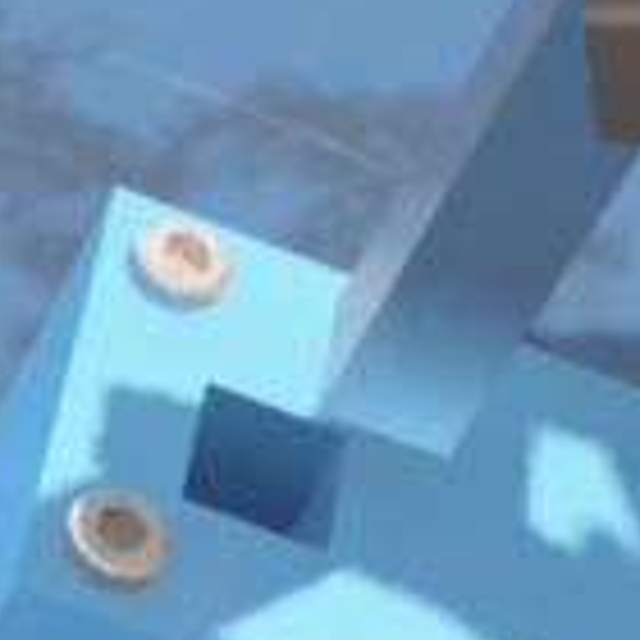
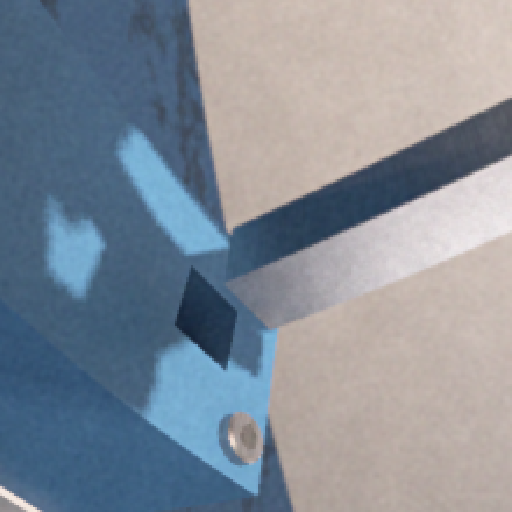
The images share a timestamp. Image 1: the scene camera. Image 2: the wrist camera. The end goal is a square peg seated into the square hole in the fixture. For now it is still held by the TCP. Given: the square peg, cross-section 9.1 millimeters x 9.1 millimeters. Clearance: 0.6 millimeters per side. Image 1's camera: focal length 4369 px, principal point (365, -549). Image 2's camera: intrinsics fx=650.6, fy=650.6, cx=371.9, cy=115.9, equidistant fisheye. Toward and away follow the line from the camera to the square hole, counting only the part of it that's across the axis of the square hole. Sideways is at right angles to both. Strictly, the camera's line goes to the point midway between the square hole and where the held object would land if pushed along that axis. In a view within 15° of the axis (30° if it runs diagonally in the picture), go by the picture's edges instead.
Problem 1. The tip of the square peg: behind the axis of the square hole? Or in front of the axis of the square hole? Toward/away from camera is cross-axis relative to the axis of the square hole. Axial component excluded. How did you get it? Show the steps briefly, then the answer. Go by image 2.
Image 2: tip at (251, 278), square hole at (208, 318)
Image 1: tip at (391, 379), square hole at (266, 465)
Let g be the gap along the axis, d the offset away from image 2's camera, and s the offset downward in image 2
s ≈ -2.7 mm
In image 2 it looks 6.3 mm out along the axis: 0.82 g + 0.57 d + 0.01 s = 6.3
In image 1 it looks 8.8 mm out along the axis: 0.69 g - 0.66 d + 0.31 s = 8.8
Solving: g = 10.3 mm, d = -3.8 mm
Final answer: In front

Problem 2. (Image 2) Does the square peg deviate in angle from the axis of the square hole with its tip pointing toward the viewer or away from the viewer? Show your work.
If it were straight, the square peg would be seen about 60° from end-on
It's seen about 63° from end-on
Its back end leans 63 - 60 = 3° away from the viewer, so its tip points toward the viewer
Final answer: Toward

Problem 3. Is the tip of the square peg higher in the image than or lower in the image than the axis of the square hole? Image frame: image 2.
Higher

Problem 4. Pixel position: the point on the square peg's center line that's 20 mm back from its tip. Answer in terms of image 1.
(504, 193)

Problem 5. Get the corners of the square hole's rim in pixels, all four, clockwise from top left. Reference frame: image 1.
(207, 380), (349, 434), (328, 553), (181, 498)

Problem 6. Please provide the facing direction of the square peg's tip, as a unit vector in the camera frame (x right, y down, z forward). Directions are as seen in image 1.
[-0.35, 0.71, 0.62]

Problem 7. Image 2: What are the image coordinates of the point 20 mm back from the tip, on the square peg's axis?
(404, 212)

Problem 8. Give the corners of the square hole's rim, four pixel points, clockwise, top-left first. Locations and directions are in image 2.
(191, 265), (237, 312), (226, 371), (174, 325)

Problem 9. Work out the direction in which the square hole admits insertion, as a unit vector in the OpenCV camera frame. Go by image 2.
[-0.88, 0.41, 0.26]

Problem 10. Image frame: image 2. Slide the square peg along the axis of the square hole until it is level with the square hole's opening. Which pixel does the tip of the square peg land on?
(184, 304)

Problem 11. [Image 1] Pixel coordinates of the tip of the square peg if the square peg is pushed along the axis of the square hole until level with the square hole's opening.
(332, 476)

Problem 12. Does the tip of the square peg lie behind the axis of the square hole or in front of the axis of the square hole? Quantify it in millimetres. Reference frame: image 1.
2.3 mm behind

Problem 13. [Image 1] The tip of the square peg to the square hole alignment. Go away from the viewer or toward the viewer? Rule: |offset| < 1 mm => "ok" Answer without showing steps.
Toward
